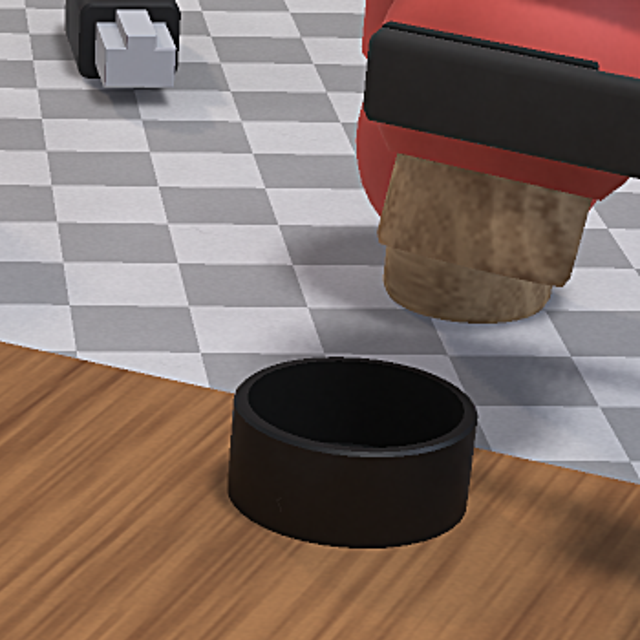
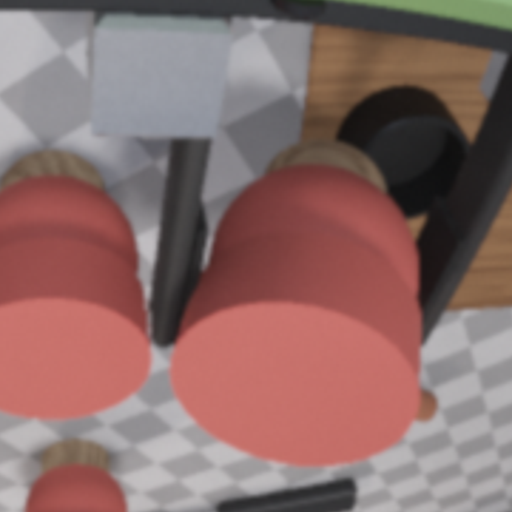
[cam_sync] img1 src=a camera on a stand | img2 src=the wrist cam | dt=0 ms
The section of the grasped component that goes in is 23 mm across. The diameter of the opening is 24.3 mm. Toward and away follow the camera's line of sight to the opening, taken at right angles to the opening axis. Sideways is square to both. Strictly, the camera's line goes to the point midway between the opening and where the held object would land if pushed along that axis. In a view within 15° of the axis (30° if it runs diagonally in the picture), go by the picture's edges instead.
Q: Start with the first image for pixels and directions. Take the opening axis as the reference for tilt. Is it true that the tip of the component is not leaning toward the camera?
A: No
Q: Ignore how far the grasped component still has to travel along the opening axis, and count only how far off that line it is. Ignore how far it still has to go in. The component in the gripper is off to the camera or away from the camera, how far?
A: Away from the camera, 20.3 mm.
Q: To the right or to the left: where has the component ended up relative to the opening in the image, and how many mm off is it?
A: To the right, 11.3 mm
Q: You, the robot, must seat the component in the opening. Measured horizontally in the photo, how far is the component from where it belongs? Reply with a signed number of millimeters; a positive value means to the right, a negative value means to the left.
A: +11.3 mm
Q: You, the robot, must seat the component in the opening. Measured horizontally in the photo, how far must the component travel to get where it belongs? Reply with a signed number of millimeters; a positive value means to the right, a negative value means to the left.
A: -11.3 mm
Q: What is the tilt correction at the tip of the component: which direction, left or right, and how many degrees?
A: Right, 9°
